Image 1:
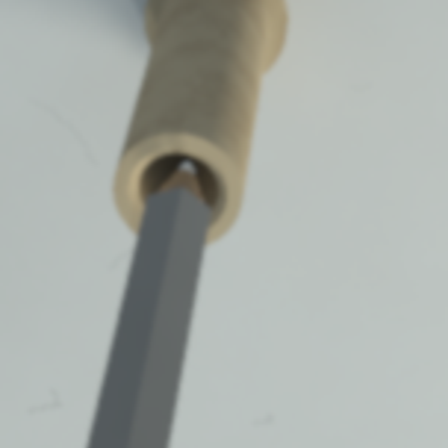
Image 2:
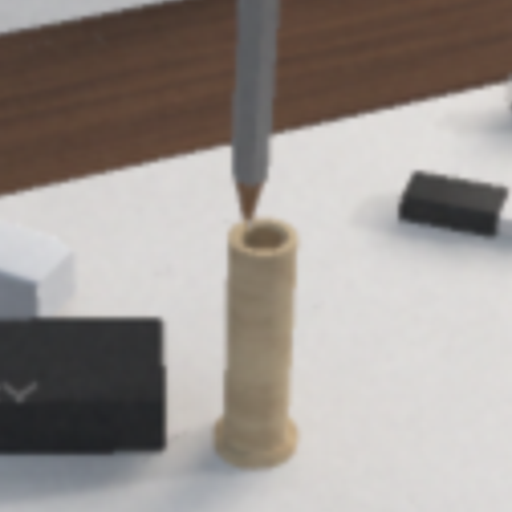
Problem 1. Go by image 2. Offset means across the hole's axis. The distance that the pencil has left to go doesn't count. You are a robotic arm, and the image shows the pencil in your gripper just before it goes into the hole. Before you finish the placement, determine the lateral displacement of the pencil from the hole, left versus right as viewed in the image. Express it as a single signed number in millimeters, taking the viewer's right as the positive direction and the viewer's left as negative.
-2.9 mm

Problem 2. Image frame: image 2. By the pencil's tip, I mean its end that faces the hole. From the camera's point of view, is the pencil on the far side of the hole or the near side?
The far side

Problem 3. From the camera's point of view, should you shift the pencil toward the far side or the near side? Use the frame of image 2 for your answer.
The near side
